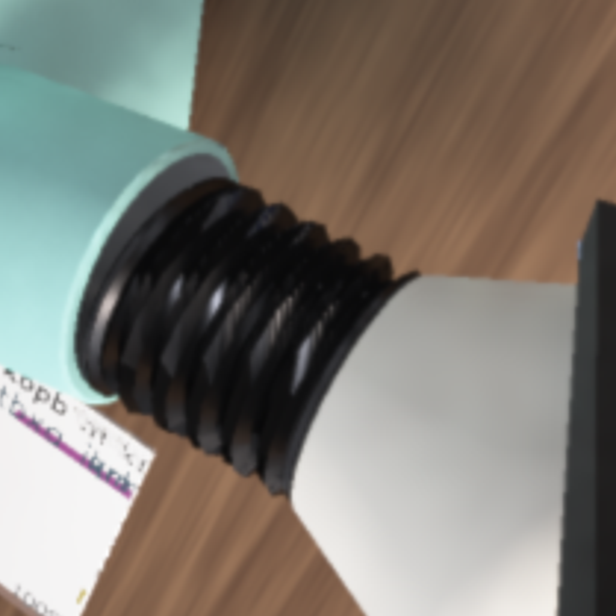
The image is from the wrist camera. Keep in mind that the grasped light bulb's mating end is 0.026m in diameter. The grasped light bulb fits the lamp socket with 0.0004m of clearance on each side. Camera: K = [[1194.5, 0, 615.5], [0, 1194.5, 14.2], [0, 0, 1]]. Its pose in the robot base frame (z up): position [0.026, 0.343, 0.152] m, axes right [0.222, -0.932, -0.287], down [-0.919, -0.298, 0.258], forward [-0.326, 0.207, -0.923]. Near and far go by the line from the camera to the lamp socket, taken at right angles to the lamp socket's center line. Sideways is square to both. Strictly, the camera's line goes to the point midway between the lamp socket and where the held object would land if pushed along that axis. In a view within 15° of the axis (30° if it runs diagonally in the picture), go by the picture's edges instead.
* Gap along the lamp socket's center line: 1.4 mm

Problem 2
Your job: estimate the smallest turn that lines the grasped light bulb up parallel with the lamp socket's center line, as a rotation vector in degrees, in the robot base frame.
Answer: [3, 0, 5]
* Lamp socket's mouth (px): (161,270)
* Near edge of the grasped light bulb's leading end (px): (115,260)
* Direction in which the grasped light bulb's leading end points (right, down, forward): [-0.89, -0.39, 0.22]

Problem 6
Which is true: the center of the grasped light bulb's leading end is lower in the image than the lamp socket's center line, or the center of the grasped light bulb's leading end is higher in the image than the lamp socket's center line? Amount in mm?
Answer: Lower, 0.7 mm
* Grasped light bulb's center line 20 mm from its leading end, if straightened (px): (329,345)

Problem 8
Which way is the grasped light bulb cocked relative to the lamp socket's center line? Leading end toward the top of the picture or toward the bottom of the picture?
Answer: Up

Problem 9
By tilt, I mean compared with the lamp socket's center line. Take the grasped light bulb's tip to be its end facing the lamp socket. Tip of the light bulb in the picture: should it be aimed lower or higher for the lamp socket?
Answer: lower

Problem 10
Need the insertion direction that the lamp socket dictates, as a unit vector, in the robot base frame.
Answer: [0.00, 1.00, 0.00]

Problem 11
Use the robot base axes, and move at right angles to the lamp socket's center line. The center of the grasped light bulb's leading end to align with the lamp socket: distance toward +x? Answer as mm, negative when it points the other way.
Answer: 0.0

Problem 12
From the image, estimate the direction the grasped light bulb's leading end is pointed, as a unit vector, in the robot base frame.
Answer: [0.09, 0.99, -0.05]
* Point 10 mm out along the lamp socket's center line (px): (241,302)
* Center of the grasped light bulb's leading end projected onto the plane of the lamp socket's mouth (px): (154,275)
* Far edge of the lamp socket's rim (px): (210,290)
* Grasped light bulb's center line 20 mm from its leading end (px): (321,365)
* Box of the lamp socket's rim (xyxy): [74, 153, 233, 391]
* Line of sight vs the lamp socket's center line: 63 deg
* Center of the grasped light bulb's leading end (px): (165,279)
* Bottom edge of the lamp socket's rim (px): (100,390)
